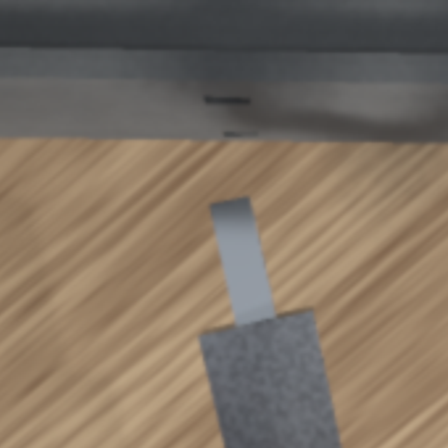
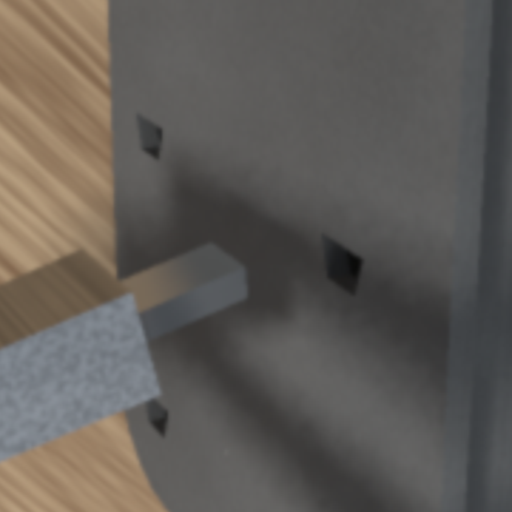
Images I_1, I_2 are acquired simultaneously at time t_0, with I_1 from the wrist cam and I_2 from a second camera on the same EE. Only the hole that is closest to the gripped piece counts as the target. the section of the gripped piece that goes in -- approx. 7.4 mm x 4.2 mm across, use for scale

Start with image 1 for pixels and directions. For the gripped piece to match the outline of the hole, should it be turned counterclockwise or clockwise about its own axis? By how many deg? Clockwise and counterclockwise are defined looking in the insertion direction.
clockwise, 1°

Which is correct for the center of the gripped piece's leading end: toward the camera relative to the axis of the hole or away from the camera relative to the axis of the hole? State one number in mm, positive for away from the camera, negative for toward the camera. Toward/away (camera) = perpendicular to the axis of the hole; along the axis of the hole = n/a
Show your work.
Image 1: tip at (230, 200), hole at (227, 100)
Image 2: tip at (232, 271), hole at (341, 266)
Let g be the gap along the axis, d the offset away from image 1's camera, and s the offset to the right in image 1
s ≈ 0.4 mm
In image 1 it looks 10.4 mm out along the axis: 1.0 g + 0.1 d = 10.4
In image 2 it looks -1.7 mm across the axis (down is positive): -0.49 d + 0.87 s = -1.7
Solving: g = 10.0 mm, d = 4.2 mm
Answer: 4.2

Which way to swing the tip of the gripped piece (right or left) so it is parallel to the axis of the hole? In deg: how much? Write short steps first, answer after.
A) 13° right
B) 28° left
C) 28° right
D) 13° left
Tip at (230, 200)
20 mm back along its center line: (271, 385)
If it were straight, that would be at (229, 389)
The difference has a component of 42.5 px right
At about 9.4 px/mm, that's 42.5 / 9.4 = 4.5 mm
Its back end leans asin(4.5 / 20) = 13° that way, so its tip points left
Answer: A
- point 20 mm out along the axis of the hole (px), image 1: (226, 296)
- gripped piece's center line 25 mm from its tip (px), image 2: (13, 365)
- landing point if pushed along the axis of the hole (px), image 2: (320, 254)
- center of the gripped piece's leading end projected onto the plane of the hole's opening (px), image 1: (231, 104)

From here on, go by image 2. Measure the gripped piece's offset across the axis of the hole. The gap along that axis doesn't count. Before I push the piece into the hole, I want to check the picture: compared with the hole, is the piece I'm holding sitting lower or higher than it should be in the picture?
higher

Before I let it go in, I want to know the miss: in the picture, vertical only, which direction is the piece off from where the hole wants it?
Up

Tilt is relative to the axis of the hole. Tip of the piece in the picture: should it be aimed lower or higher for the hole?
lower

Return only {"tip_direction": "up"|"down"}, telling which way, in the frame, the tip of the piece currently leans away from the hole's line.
{"tip_direction": "up"}
